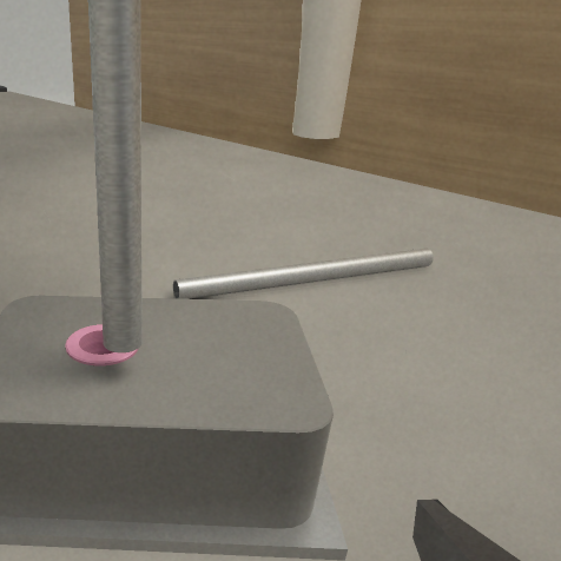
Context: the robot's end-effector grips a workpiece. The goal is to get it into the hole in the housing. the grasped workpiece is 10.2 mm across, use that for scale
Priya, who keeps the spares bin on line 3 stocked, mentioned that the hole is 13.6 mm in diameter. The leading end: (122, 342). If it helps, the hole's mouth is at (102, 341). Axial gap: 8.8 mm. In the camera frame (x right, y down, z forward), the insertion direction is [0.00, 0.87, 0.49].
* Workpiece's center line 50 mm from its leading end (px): (117, 146)
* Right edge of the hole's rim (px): (125, 341)
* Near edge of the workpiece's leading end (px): (123, 352)
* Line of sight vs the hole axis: 59°
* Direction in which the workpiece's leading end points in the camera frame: [0.00, 0.87, 0.49]
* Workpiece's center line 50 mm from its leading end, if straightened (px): (117, 146)
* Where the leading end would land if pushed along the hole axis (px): (123, 370)
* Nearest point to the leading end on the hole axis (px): (101, 315)
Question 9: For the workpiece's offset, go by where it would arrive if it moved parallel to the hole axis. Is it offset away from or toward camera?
Toward
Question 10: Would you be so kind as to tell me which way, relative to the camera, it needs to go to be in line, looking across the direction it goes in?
Away from the camera
